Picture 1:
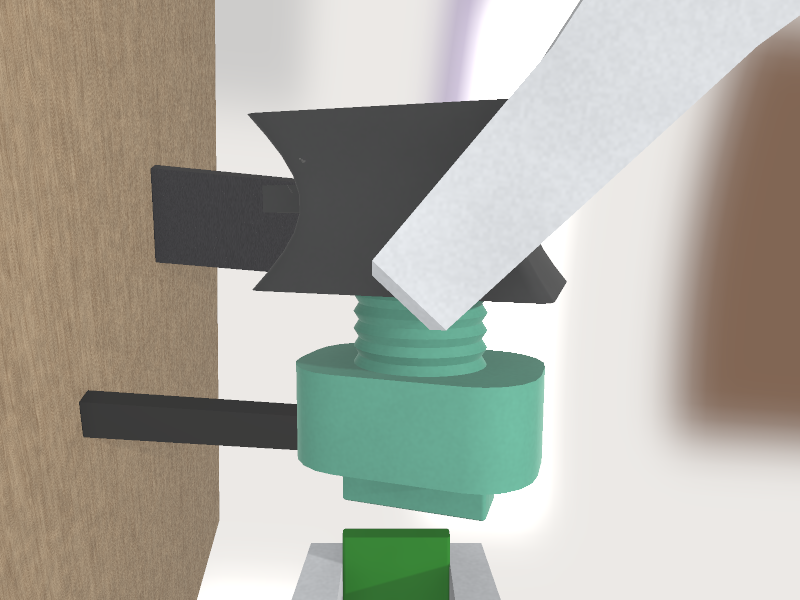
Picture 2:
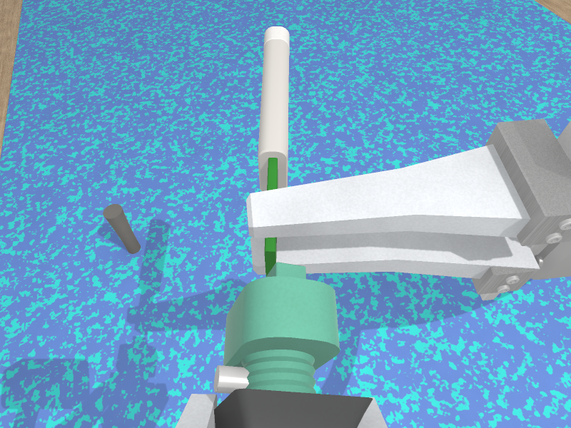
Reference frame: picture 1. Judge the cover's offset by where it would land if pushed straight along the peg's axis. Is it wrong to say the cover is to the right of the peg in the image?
No

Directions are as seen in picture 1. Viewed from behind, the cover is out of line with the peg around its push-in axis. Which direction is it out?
Clockwise

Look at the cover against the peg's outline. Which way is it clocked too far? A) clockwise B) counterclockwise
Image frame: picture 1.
A

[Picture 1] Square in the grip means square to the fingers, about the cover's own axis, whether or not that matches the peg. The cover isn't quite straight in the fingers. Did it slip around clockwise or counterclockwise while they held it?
It slipped around clockwise, 18 degrees.

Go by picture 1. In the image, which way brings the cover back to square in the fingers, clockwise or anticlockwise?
anticlockwise

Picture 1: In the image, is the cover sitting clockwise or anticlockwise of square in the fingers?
clockwise

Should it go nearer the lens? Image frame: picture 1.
No

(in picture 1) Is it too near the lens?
Yes
